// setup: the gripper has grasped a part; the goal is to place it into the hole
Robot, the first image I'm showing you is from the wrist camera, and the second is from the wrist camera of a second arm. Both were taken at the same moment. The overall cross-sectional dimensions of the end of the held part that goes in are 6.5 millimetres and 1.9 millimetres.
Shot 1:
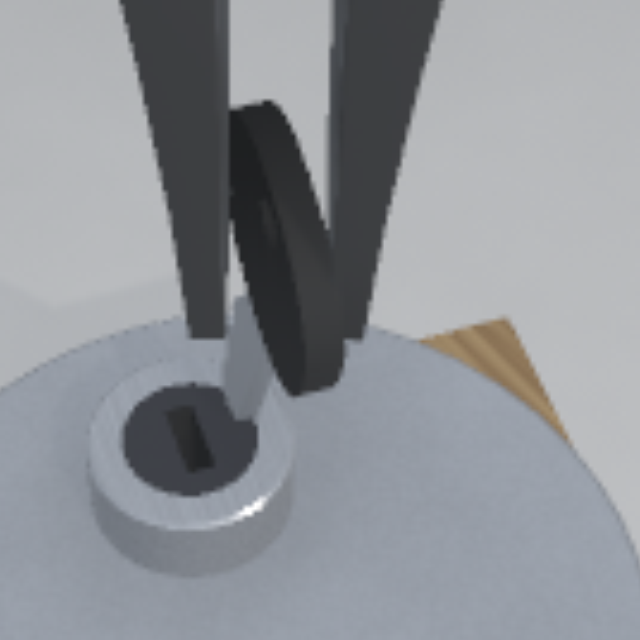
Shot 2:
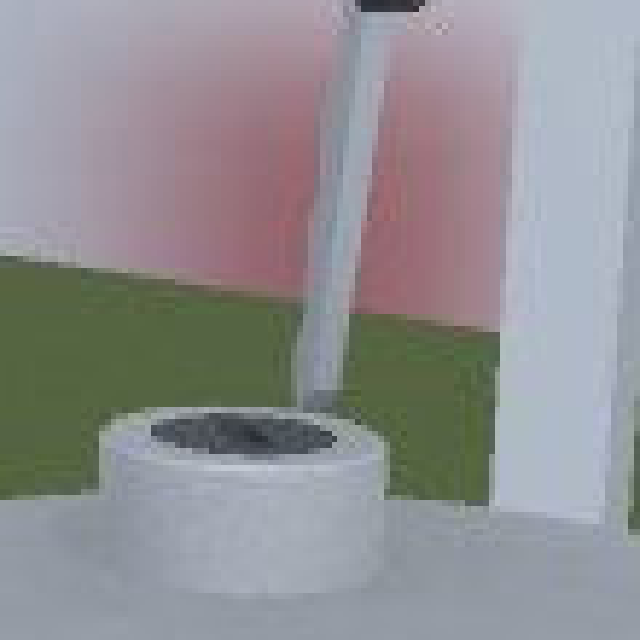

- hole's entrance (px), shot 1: [189, 438]
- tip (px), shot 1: [235, 393]
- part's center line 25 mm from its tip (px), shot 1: [259, 314]
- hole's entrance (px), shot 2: [243, 434]
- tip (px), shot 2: [309, 401]
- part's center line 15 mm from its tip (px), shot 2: [337, 208]
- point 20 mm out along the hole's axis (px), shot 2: [258, 133]
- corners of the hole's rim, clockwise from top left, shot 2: [211, 423], [248, 422], [277, 446], [238, 447]
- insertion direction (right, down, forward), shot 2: [-0.04, 0.96, 0.26]
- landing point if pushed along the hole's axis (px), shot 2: [308, 426]
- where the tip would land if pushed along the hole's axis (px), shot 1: [235, 404]
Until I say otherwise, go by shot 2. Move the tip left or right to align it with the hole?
left
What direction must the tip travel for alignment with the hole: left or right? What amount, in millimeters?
4.3 mm left
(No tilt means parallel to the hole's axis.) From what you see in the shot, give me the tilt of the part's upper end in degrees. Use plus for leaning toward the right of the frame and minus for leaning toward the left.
4°
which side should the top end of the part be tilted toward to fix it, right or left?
left
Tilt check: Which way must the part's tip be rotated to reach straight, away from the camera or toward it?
The tip must be rotated 21° toward the camera.
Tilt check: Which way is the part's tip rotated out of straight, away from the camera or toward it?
The tip is rotated 21° away from the camera.
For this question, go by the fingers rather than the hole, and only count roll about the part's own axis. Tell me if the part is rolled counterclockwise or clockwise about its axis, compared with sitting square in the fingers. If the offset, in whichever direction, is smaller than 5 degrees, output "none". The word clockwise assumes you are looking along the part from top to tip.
counterclockwise
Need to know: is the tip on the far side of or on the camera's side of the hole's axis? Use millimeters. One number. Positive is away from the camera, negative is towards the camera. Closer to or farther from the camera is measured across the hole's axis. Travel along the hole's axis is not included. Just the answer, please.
3.6
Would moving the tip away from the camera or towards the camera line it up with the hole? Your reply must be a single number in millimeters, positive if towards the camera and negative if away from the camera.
3.6
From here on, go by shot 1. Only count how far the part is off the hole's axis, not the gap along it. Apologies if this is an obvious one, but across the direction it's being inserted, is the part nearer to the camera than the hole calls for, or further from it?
further
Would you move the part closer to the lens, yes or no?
Yes
